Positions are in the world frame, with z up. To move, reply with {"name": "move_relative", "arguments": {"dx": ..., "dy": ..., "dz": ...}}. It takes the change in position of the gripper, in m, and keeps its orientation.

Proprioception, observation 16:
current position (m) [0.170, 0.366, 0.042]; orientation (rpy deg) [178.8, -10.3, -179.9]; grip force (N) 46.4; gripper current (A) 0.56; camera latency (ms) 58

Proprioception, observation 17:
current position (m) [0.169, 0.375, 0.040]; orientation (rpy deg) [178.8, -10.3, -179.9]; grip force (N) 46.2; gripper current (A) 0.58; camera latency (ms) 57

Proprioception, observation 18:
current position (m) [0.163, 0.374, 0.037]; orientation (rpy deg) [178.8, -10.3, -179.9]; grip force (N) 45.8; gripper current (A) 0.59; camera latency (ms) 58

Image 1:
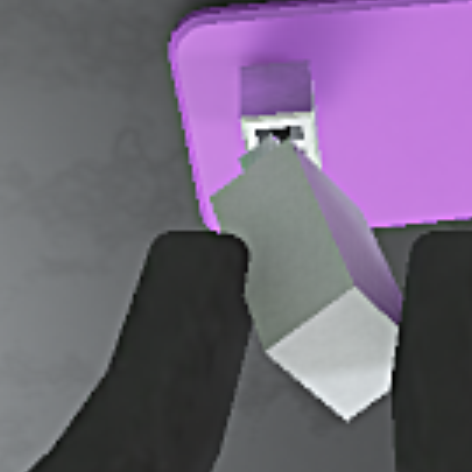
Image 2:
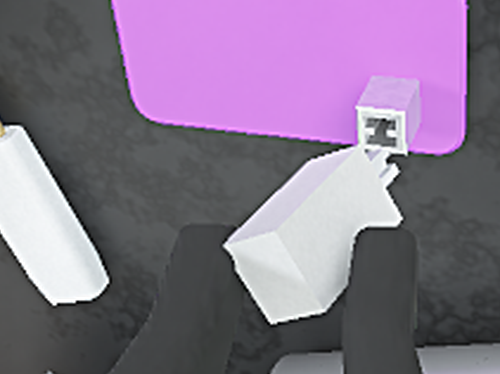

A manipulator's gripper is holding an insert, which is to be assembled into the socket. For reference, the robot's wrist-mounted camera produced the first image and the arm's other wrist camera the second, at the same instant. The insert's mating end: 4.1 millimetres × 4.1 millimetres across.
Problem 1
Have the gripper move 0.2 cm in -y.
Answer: {"name": "move_relative", "arguments": {"dx": 0.000, "dy": -0.002, "dz": 0.000}}
